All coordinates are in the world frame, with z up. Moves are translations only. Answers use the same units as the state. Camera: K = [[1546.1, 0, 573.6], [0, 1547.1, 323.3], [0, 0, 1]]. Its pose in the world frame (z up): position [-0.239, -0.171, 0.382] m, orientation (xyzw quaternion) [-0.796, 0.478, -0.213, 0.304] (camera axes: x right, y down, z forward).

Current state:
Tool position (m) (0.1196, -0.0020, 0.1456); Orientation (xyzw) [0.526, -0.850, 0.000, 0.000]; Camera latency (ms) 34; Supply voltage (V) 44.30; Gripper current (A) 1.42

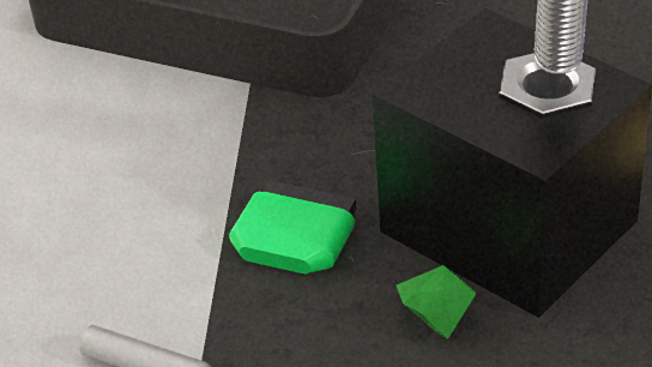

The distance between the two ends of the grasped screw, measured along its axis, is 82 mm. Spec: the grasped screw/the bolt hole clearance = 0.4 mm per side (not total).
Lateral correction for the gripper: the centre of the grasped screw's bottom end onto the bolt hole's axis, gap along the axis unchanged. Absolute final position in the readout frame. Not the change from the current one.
(0.1207, 0.0018, 0.1456)
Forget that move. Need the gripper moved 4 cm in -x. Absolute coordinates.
(0.0796, -0.0020, 0.1456)
